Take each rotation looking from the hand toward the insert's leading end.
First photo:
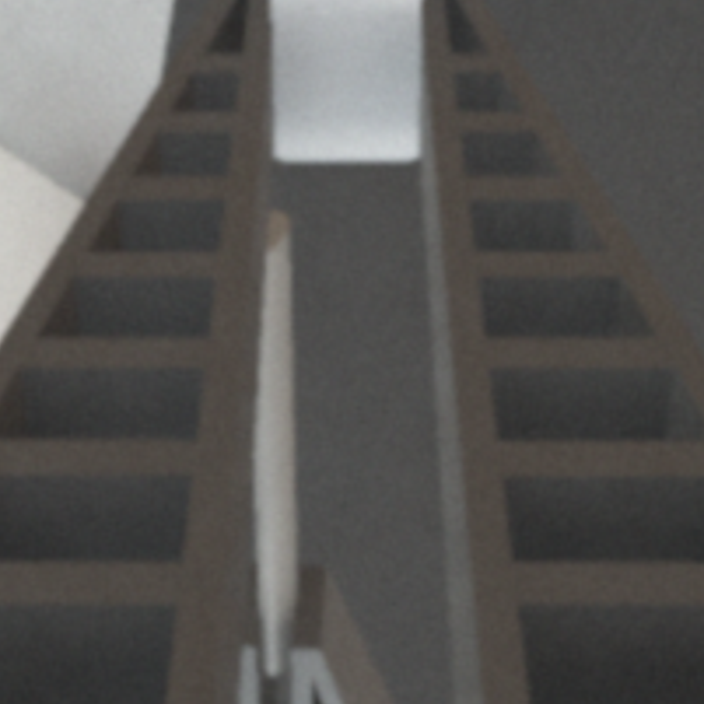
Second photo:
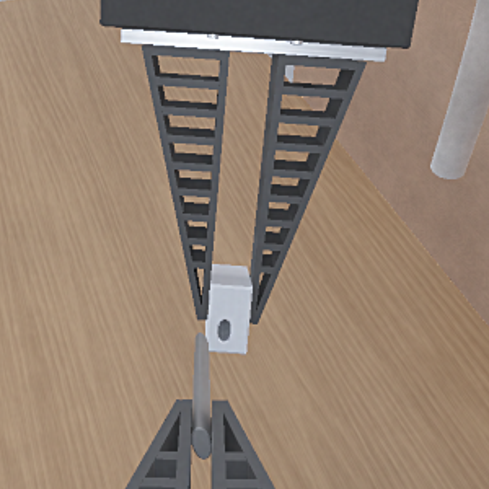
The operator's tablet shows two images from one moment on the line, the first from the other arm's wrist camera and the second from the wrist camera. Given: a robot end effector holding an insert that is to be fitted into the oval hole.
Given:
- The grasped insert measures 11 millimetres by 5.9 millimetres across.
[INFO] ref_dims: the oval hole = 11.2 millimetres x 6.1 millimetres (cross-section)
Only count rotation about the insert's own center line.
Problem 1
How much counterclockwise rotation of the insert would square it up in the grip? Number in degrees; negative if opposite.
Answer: -12

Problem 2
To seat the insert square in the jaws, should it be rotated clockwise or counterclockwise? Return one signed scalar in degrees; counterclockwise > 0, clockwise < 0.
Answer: -12
